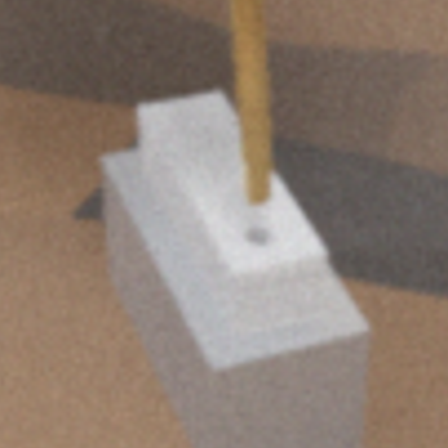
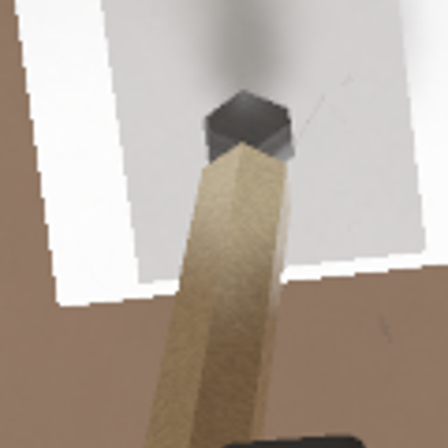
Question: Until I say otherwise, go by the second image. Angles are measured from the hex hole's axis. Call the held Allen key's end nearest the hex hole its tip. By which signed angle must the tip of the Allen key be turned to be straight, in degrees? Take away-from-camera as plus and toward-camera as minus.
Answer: +2°

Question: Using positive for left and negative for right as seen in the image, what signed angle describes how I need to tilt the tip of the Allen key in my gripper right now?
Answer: 4°

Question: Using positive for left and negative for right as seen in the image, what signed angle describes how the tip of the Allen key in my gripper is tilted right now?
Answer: -4°

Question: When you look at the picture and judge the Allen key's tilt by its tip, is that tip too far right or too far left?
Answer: The tip is too far right.
